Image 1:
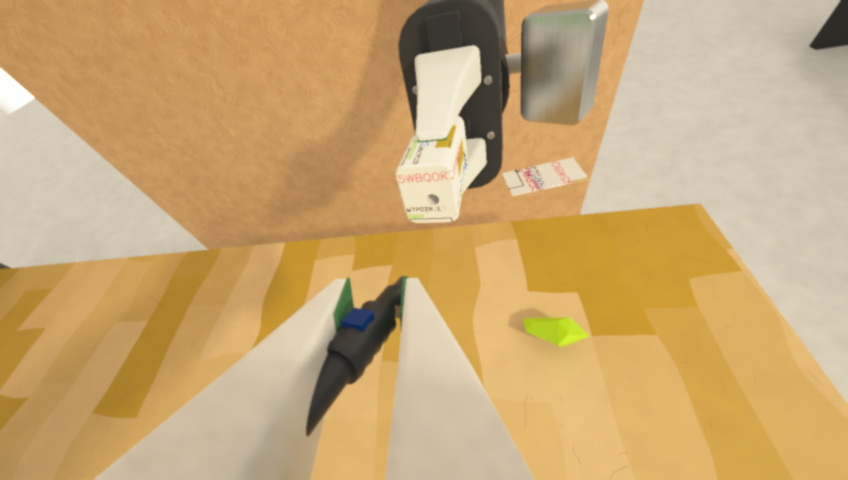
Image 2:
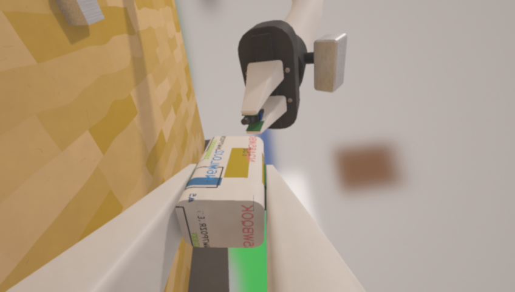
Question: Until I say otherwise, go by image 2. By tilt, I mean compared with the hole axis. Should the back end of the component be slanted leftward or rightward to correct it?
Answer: It should be slanted leftward.
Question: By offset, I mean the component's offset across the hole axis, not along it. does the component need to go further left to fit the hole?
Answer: yes
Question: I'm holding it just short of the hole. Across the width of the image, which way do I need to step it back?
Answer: To the left.
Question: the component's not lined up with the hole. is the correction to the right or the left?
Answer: to the left
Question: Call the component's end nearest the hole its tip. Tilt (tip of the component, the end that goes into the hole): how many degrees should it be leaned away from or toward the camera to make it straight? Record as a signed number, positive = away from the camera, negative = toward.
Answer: 5°
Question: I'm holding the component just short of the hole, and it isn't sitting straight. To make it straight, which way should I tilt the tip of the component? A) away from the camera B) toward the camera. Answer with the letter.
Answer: A
